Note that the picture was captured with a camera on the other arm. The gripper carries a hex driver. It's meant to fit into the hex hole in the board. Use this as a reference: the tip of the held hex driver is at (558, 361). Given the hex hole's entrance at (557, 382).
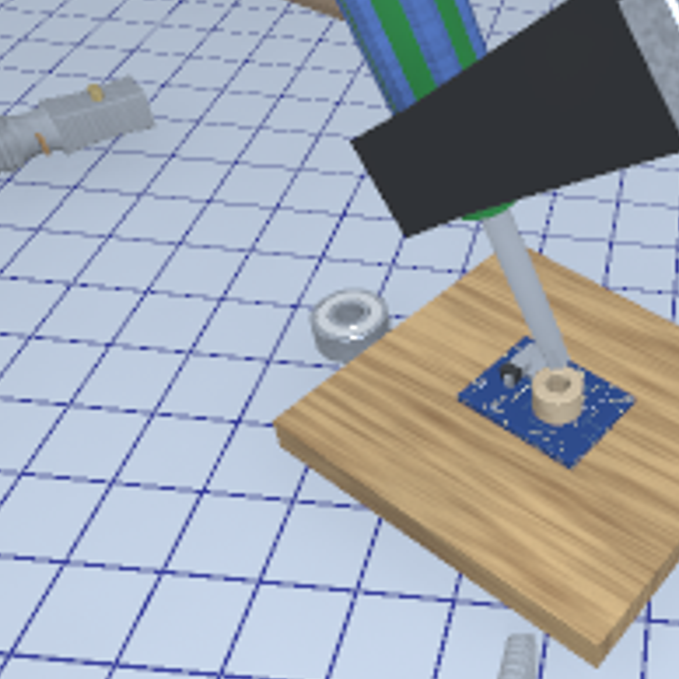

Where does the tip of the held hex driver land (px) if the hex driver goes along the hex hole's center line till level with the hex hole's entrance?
(557, 383)

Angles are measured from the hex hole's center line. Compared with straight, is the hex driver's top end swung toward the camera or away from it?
The top end is swung toward the camera.

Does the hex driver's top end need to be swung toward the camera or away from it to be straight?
The top end needs to be swung away from the camera.

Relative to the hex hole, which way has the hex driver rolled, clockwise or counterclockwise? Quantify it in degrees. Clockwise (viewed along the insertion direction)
Can't tell exactly from this view: probably between 28 deg clockwise and 16 deg counterclockwise. I'd look again from closer, or from another side.

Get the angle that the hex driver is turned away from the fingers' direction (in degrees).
59 deg

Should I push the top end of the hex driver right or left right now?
Right

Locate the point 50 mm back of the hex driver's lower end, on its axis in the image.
(505, 239)
